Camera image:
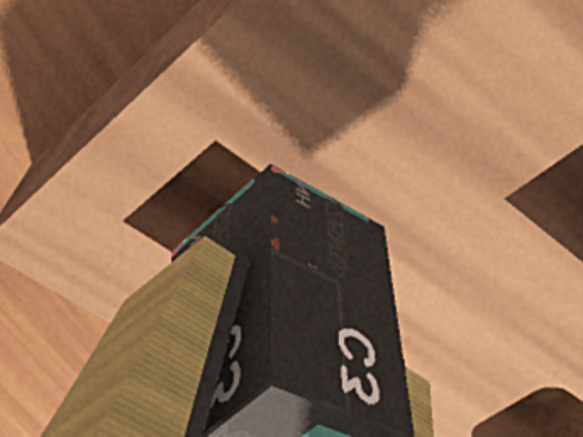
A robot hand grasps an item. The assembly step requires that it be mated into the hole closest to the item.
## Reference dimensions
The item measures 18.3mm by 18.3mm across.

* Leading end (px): [280, 236]
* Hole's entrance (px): [228, 222]
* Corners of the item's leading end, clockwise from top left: [172, 249], [270, 161], [384, 224], [289, 302]
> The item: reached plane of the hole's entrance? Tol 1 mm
No
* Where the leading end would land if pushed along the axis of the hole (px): [294, 177]
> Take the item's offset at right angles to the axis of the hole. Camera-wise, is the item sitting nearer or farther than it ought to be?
nearer
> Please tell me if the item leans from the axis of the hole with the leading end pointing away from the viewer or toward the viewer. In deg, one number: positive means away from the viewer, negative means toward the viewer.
-0.9
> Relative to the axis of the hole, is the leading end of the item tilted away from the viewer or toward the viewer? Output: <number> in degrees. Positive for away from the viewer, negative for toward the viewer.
-0.9
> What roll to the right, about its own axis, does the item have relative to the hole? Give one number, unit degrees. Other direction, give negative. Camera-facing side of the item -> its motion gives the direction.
0.0
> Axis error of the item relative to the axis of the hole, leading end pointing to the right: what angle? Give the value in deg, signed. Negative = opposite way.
-10.7
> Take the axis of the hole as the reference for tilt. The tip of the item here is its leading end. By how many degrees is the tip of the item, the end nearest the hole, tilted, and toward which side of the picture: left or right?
10.7° to the left
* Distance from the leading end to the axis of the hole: 13.0 mm
